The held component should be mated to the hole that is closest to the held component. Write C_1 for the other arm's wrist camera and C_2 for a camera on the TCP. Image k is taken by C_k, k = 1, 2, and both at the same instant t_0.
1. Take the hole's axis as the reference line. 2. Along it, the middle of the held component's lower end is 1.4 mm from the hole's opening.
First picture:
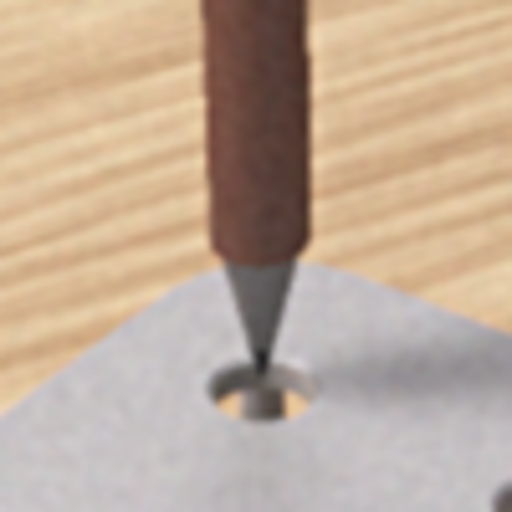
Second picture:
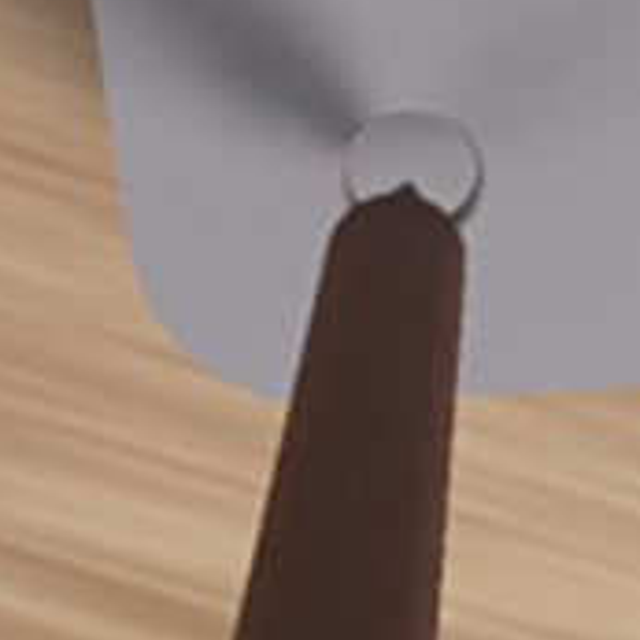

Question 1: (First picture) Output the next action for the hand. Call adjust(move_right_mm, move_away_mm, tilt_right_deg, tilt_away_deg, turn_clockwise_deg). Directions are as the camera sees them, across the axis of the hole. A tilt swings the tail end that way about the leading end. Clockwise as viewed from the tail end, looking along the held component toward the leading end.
adjust(0.1, -0.2, 0, 0, 0)
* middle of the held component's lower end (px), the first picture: [261, 374]
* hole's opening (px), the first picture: [263, 387]
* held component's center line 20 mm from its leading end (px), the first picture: [258, 186]
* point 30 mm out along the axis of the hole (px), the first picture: [259, 100]
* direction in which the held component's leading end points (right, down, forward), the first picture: [0.04, 0.78, 0.63]
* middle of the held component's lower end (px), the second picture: [407, 187]
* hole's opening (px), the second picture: [408, 177]
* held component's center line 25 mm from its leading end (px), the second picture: [386, 320]
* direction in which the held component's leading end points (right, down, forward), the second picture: [0.11, -0.45, 0.89]
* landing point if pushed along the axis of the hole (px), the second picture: [408, 180]
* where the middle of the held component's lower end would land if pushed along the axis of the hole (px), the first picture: [262, 386]
